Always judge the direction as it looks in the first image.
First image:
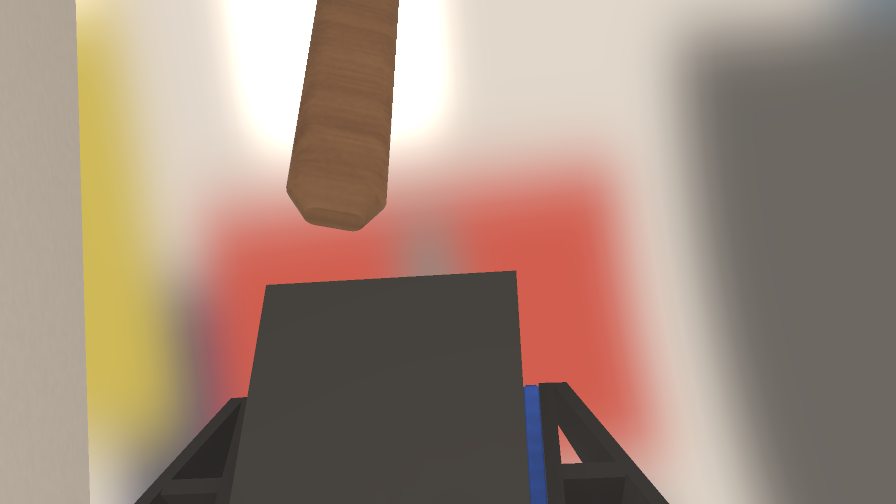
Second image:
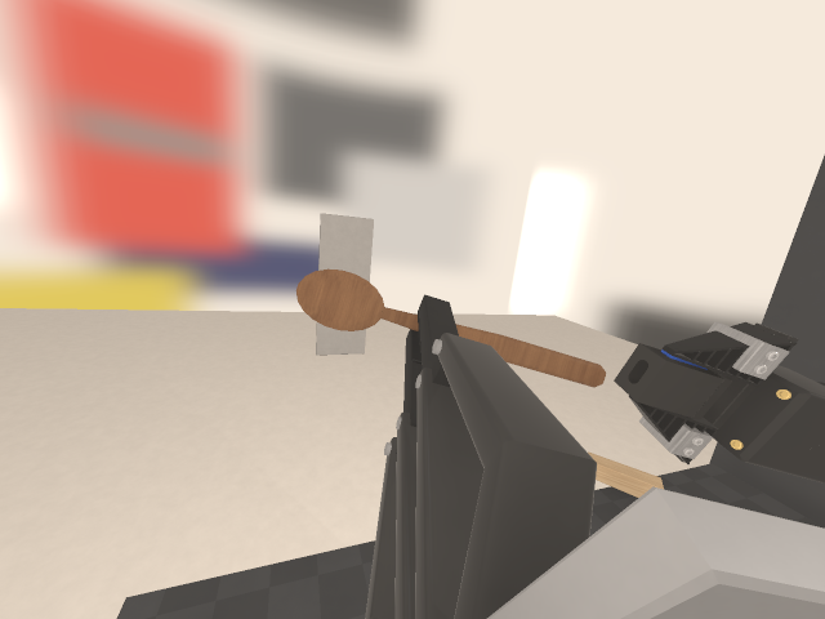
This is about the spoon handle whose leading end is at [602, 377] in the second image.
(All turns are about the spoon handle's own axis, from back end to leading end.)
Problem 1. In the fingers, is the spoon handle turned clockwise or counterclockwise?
clockwise
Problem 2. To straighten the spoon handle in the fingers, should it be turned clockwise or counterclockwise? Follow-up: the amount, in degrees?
counterclockwise, 29.0°
